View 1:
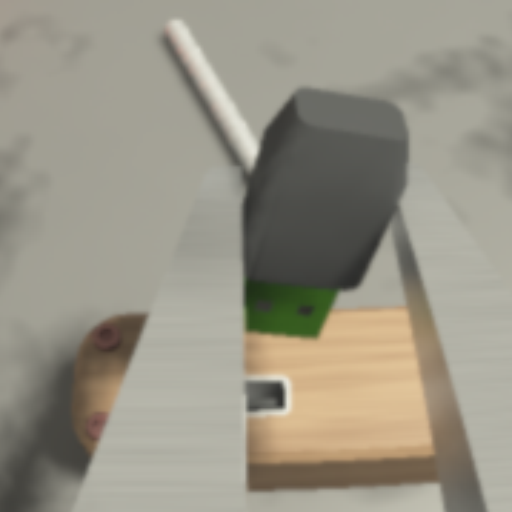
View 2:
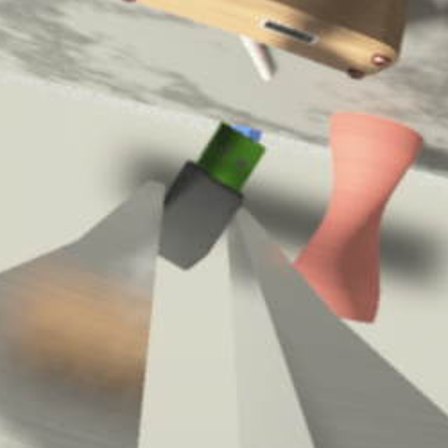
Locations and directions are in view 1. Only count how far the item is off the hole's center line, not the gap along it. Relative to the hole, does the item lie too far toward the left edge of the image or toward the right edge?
It lies too far toward the right edge.

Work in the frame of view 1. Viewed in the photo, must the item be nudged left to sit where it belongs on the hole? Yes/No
Yes

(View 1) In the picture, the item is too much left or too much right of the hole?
Too much right

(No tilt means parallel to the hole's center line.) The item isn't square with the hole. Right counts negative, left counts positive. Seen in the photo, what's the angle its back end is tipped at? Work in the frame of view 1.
-13°

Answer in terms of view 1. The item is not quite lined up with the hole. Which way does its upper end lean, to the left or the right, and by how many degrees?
To the right, 13°

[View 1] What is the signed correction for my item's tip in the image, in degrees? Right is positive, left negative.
13°

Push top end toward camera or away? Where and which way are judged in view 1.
toward

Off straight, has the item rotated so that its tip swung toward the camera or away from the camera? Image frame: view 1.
Toward the camera

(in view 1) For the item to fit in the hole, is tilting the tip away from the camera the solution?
Yes
